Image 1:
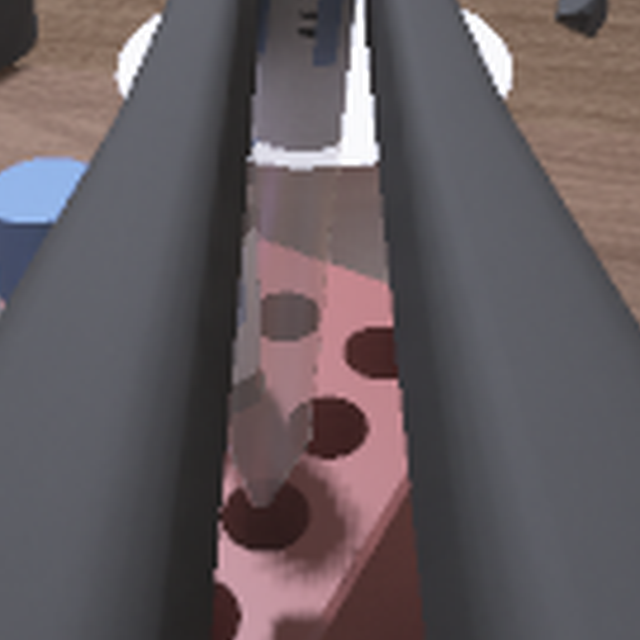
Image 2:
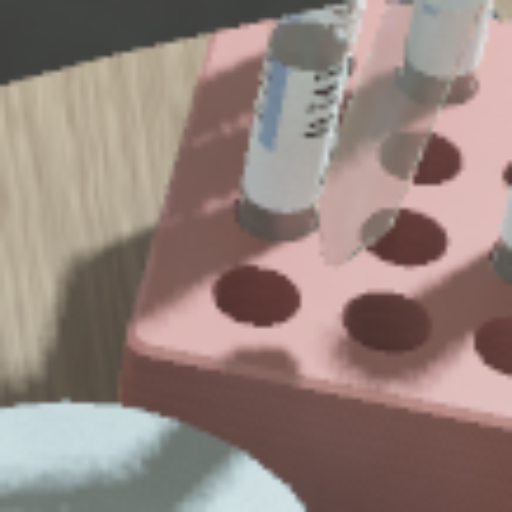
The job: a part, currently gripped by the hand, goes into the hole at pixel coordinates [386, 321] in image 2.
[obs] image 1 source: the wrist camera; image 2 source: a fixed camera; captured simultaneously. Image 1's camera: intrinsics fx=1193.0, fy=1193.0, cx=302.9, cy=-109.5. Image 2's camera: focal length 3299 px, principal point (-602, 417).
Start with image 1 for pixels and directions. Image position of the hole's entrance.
(266, 514)

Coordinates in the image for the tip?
(259, 498)

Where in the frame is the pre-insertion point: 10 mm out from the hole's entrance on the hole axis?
(264, 449)

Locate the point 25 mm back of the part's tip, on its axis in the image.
(278, 297)

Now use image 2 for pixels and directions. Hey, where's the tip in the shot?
(333, 259)

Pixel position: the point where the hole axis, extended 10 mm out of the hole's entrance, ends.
(400, 259)

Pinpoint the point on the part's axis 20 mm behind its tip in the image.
(381, 138)

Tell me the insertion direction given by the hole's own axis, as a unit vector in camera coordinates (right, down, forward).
[0.05, 0.70, 0.71]

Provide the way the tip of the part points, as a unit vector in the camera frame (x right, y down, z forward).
[-0.06, 0.64, 0.77]

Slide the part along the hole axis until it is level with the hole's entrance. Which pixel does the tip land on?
(318, 331)

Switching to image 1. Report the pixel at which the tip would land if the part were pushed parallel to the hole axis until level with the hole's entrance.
(262, 577)

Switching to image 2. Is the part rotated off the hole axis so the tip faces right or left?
Left

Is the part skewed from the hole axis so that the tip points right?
No

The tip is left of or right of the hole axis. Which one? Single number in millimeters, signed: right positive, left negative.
-7

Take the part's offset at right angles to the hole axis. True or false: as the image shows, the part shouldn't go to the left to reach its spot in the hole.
True

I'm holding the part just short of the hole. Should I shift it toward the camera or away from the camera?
I should shift it away from the camera.

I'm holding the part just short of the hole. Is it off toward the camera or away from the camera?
It's off toward the camera.

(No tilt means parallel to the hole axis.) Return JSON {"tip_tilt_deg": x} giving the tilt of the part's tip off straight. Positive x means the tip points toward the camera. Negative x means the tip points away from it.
{"tip_tilt_deg": -2}

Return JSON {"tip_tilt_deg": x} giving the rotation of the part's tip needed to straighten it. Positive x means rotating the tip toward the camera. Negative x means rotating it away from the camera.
{"tip_tilt_deg": 2}

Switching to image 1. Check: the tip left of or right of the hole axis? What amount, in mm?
1 mm left
